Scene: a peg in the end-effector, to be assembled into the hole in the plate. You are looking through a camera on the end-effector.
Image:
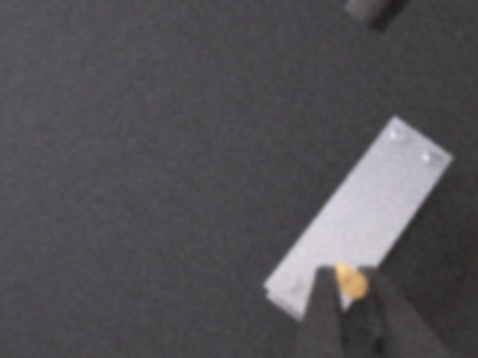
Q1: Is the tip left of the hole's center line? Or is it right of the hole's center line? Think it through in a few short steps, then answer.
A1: Tip at [340, 269], hole at [323, 274]
Gap along the axis ≈ 7.3 mm
Pushed straight in, it lands at [338, 274]
Its miss has a component of 14.7 px right
Scale that way ≈ 3.19 px/mm
Offset = 14.7 / 3.19 = 4.6 mm
Final answer: right

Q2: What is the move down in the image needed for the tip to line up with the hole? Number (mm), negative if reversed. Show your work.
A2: Tip at [340, 269], hole at [323, 274]
Gap along the axis ≈ 7.3 mm
Pushed straight in, it lands at [338, 274]
Its miss has a component of 0.1 px up in the image
Scale that way ≈ 3.16 px/mm
Offset = 0.1 / 3.16 = 0.0 mm
Final answer: 0.0

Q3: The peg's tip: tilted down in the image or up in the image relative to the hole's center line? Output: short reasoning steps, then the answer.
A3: Tip at [340, 269]
50 mm back along its center line: [349, 280]
If it were straight, that would be at [365, 222]
The difference has a component of 55.8 px down in the image
At about 4.74 px/mm, that's 55.8 / 4.74 = 11.8 mm
Its back end leans asin(11.8 / 50) = 14° that way, so its tip points up in the image
Final answer: up

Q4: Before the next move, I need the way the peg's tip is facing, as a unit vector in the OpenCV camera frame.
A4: [0.08, 0.01, 1.00]

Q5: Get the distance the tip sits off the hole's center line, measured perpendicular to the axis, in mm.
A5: 4.6 mm
